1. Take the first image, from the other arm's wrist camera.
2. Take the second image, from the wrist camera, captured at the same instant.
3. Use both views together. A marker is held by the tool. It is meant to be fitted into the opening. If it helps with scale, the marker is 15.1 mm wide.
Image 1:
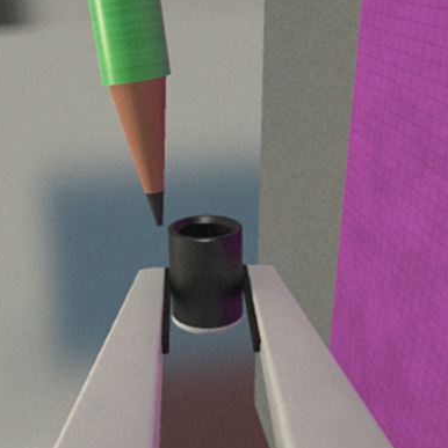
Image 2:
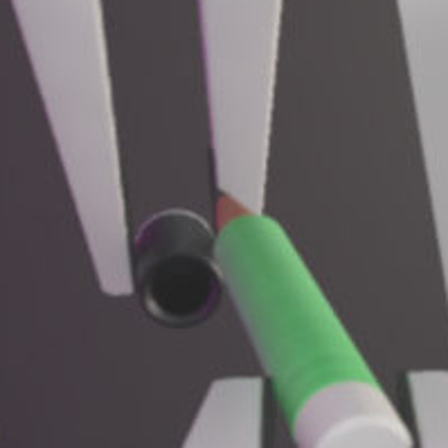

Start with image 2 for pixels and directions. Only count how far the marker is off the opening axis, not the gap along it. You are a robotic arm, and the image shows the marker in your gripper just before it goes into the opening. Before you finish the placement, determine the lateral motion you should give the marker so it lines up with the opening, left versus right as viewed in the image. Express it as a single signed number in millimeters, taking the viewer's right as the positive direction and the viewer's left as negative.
-13.8 mm
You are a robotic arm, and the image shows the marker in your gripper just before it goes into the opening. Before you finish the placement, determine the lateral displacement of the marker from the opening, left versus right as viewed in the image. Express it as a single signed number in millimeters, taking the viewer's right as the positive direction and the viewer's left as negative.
+13.8 mm
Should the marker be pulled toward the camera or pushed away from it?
pushed
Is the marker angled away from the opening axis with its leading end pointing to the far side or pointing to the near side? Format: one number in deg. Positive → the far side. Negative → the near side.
-1
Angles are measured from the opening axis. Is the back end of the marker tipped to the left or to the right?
right
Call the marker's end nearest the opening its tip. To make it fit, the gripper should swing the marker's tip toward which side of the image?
Right
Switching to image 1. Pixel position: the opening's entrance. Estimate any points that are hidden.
(204, 226)
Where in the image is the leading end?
(159, 225)
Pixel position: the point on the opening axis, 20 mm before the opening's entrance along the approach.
(202, 159)
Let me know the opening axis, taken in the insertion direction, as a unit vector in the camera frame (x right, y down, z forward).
[0.07, 0.95, 0.32]
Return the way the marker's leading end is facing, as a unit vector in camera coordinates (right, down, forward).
[0.16, 0.94, 0.29]
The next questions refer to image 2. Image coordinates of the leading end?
(219, 191)
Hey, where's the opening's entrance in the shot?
(181, 291)
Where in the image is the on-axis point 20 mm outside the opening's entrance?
(186, 327)
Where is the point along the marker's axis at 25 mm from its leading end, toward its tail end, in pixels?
(241, 231)
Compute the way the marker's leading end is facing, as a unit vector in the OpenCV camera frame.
[-0.19, -0.40, 0.90]
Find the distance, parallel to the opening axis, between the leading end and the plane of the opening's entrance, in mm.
11.6 mm
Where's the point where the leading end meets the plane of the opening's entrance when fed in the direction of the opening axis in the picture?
(215, 175)
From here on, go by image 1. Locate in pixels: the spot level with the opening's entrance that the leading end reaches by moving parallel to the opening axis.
(162, 269)
